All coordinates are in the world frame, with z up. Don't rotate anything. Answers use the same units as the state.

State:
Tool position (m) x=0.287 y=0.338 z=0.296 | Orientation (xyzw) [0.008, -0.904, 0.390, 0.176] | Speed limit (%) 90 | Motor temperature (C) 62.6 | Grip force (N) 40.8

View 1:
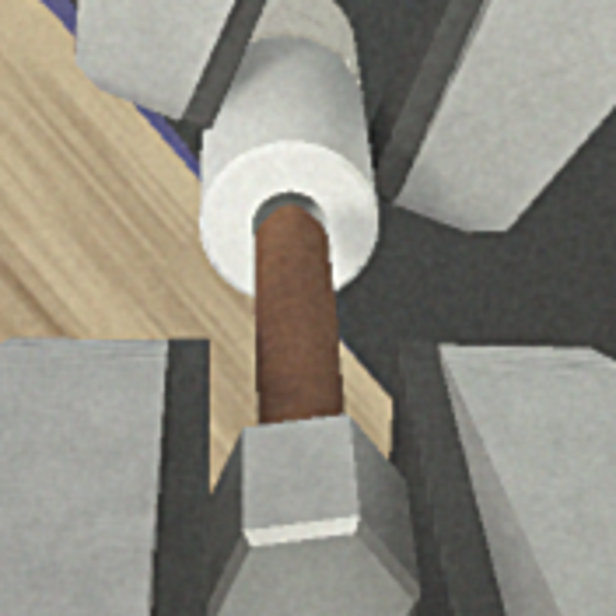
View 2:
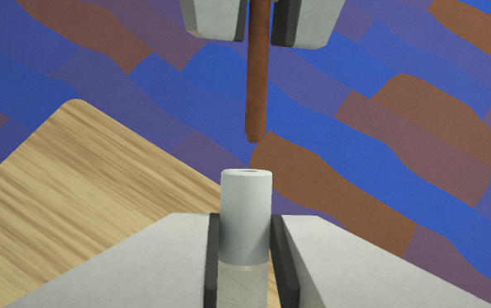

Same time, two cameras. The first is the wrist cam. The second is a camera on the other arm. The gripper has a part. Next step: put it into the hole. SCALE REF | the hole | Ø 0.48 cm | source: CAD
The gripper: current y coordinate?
0.338
